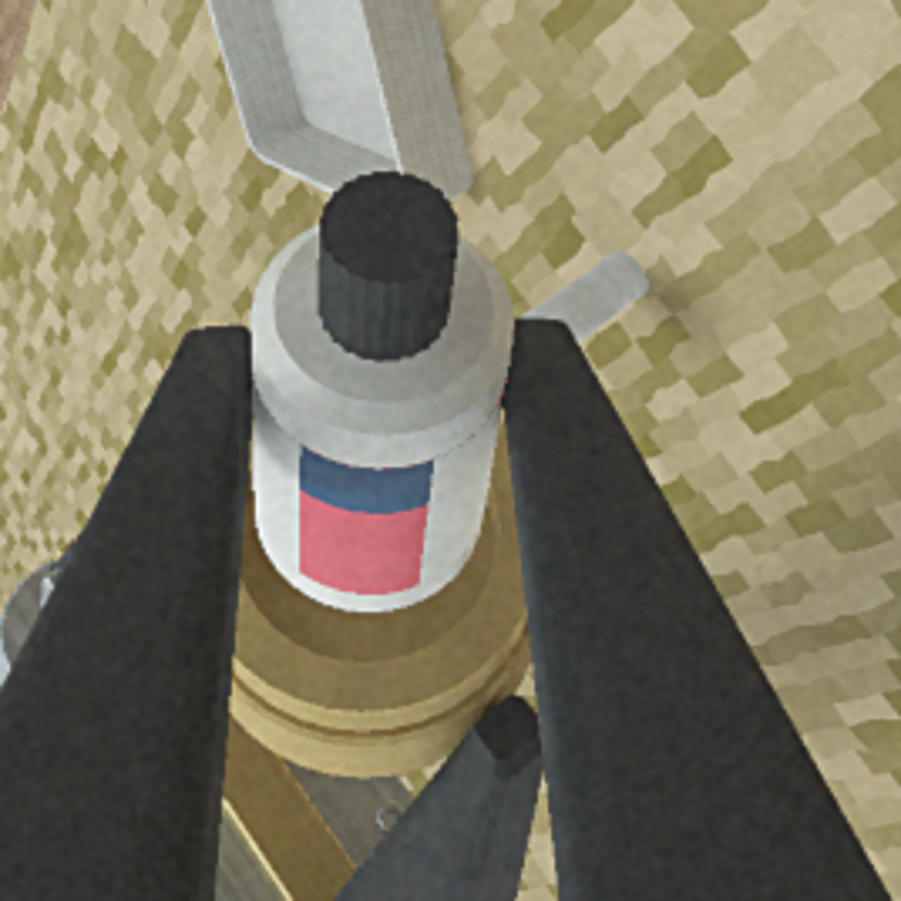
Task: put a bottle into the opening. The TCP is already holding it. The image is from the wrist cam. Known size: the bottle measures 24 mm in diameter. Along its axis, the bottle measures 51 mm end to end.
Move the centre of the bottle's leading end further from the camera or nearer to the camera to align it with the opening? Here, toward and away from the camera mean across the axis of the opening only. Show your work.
Leading end at [368, 511], opening at [366, 525]
Gap along the axis ≈ 17.0 mm
Pushed straight in, it lands at [370, 564]
Its miss has a component of 39.3 px nearer to the camera
Scale that way ≈ 8.61 px/mm
Offset = 39.3 / 8.61 = 4.6 mm
So: further
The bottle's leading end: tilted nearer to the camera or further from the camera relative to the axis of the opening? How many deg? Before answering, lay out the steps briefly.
If it were straight, the bottle would be seen about 20° from end-on
It's seen about 27° from end-on
Its back end leans 27 - 20 = 7° further from the camera, so its leading end points nearer to the camera
So: 7 degrees nearer
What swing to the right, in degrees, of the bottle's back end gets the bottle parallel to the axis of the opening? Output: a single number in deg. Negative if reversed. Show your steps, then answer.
Leading end at [368, 511]
50 mm back along its center line: [389, 231]
If it were straight, that would be at [362, 295]
The difference has a component of 29.7 px to the right
At about 11.82 px/mm, that's 29.7 / 11.82 = 2.5 mm
Its back end leans asin(2.5 / 50) = 3° that way, so its leading end points to the left
So: -3
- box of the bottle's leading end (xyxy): [274, 427, 462, 601]
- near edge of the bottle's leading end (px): [372, 601]
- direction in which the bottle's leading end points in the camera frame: [-0.06, 0.69, 0.72]
